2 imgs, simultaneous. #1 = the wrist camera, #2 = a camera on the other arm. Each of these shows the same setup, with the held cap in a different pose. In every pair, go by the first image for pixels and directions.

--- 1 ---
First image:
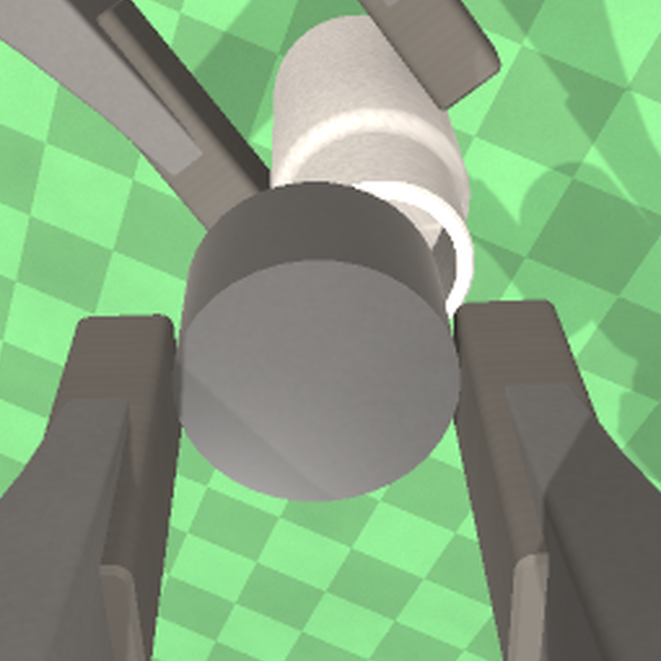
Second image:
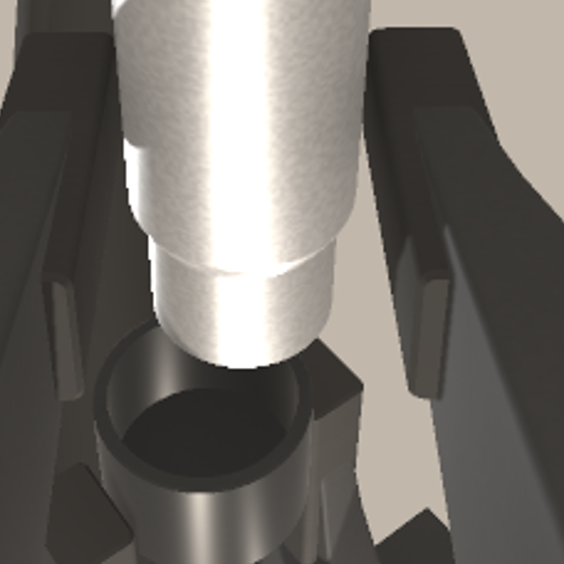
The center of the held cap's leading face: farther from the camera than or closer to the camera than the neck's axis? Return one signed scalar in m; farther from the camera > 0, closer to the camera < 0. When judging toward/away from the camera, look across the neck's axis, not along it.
-0.003
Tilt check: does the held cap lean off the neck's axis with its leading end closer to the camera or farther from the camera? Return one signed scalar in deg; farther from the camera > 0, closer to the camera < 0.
0
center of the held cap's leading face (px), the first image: (312, 298)
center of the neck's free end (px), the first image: (379, 270)
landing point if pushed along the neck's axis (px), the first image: (310, 255)

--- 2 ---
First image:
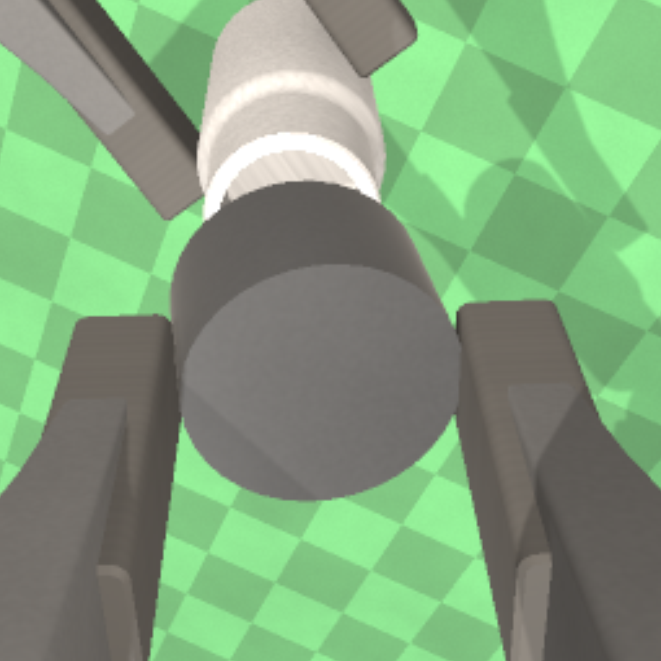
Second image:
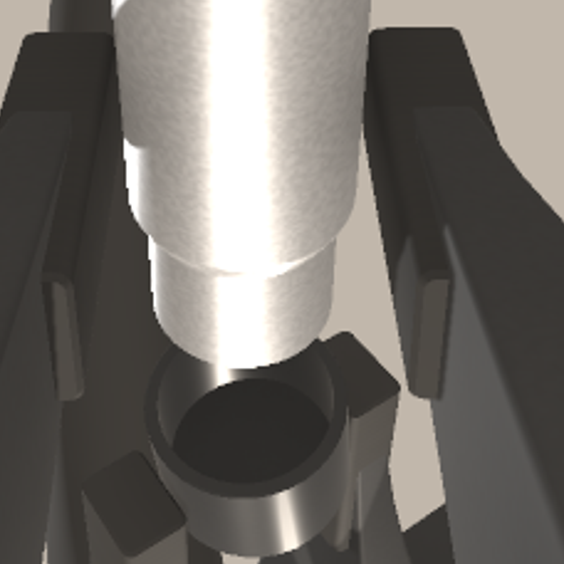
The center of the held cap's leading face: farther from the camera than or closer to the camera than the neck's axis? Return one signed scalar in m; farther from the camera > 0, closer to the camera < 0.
0.000
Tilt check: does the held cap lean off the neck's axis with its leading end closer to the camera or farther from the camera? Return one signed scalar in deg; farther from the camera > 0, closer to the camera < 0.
-3
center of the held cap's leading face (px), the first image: (296, 295)
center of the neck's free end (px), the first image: (292, 219)
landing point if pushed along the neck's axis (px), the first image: (294, 218)

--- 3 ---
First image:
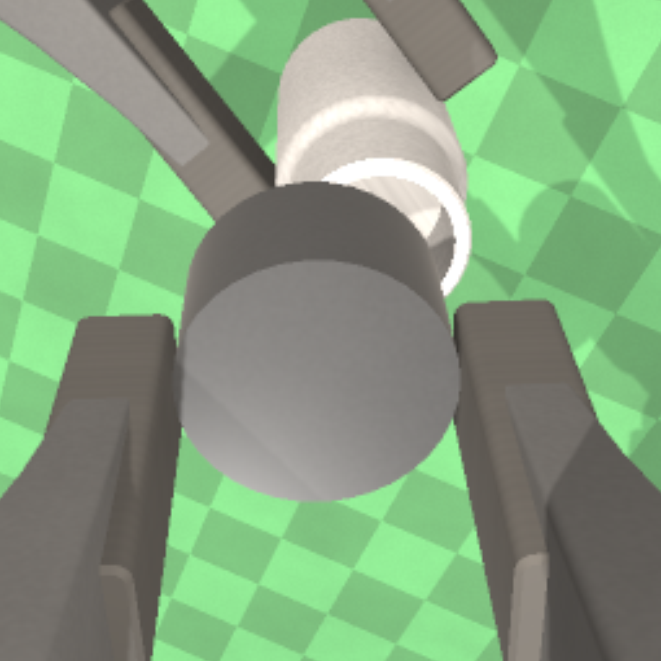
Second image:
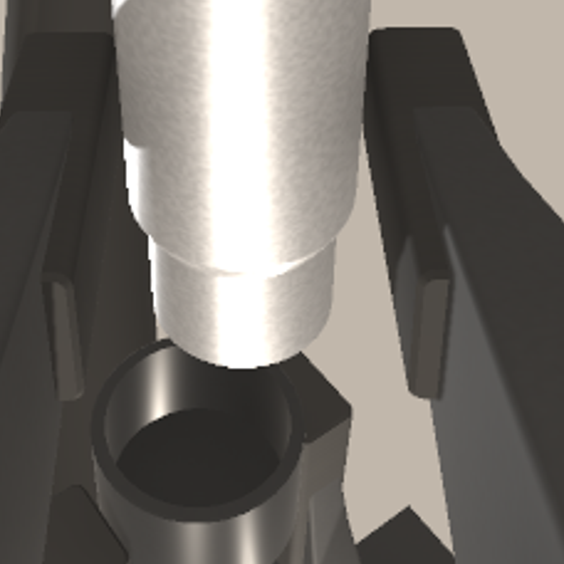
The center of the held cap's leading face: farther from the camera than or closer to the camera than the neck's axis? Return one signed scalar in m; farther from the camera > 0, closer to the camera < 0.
-0.002
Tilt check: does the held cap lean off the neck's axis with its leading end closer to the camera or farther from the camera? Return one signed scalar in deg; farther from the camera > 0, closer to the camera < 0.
-2
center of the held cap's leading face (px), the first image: (312, 298)
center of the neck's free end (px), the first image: (380, 246)
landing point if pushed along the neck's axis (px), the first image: (310, 237)
